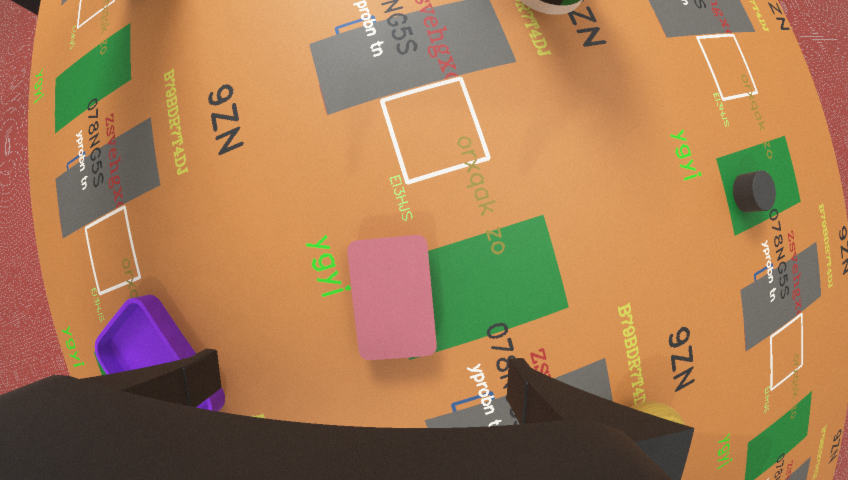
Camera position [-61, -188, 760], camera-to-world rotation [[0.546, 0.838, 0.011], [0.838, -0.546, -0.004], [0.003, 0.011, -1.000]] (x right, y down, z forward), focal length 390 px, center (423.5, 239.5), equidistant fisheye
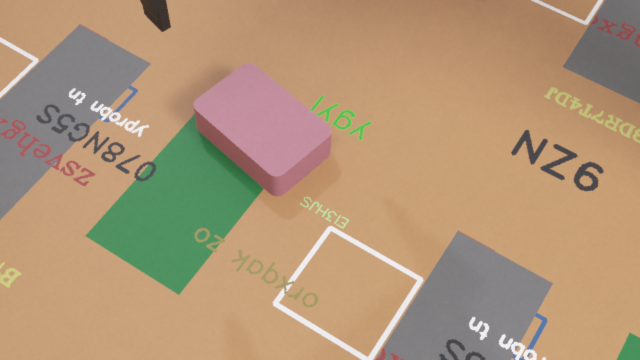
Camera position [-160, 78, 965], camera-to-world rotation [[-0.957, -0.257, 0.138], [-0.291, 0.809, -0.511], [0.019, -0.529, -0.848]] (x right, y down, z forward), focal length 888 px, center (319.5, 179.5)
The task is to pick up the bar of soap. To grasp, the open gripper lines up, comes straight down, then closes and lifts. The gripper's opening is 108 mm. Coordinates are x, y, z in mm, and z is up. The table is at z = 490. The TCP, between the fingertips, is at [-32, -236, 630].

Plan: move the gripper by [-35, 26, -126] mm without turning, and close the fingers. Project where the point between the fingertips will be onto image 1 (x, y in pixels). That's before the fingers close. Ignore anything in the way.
[391, 246]

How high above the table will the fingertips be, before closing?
14 mm

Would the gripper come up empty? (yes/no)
no

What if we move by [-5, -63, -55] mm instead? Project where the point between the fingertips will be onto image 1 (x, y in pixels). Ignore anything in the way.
[273, 390]

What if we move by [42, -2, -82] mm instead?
[417, 388]
